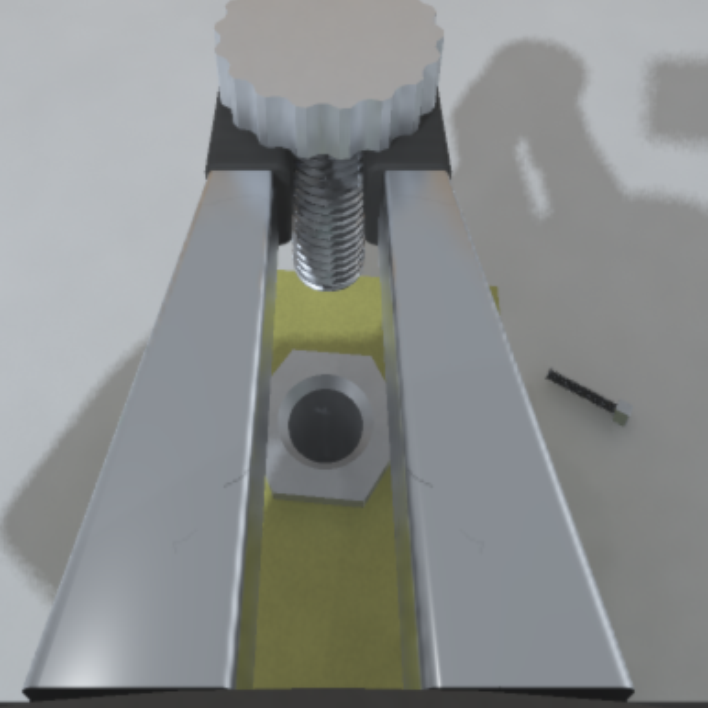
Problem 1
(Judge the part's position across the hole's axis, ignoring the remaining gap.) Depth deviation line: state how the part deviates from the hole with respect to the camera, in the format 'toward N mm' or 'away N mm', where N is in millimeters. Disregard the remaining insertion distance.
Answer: away 14.5 mm

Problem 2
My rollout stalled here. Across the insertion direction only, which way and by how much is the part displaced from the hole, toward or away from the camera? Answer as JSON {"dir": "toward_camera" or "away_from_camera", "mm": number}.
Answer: {"dir": "away_from_camera", "mm": 14.5}

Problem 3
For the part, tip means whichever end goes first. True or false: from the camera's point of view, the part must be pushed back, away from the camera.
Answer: False
